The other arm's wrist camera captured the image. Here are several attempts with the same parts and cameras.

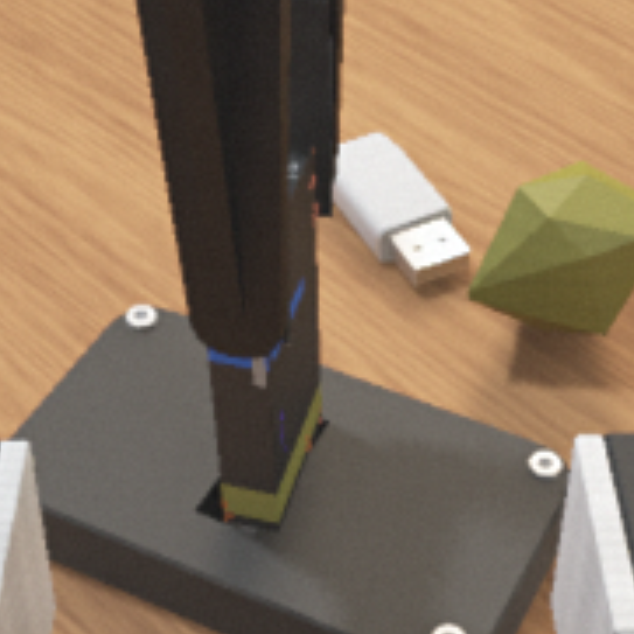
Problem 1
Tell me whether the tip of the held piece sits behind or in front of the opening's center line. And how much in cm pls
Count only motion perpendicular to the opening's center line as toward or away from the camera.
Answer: In front, 0.12 cm
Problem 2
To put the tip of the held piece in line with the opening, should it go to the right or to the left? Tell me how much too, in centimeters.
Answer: Left, 0.18 cm
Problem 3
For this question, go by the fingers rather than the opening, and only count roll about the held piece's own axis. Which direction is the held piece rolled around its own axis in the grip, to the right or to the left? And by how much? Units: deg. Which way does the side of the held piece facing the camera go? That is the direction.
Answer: Left, 3°
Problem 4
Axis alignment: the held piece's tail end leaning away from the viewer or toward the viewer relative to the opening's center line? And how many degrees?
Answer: 0°

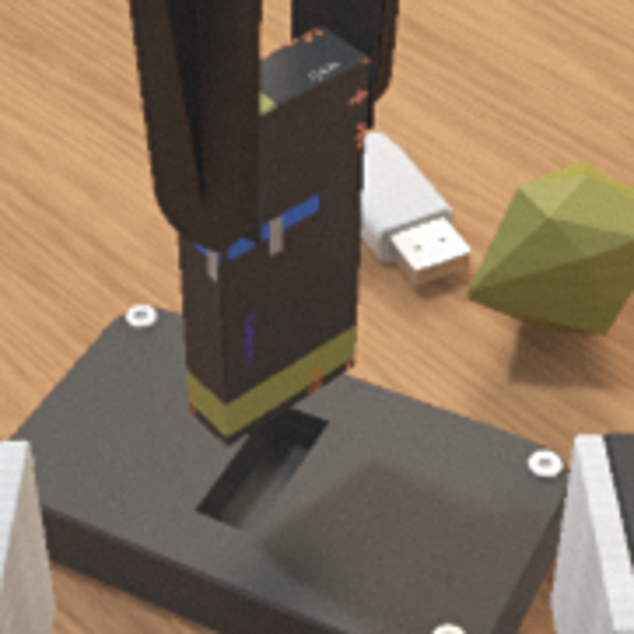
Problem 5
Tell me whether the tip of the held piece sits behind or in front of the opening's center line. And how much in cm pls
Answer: In front, 0.48 cm
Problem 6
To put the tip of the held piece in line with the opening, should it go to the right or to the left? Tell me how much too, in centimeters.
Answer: Left, 0.24 cm
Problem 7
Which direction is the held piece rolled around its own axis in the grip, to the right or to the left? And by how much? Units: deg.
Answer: Left, 17°
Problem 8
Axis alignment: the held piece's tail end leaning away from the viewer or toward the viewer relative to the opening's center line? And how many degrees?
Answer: Toward, 1°
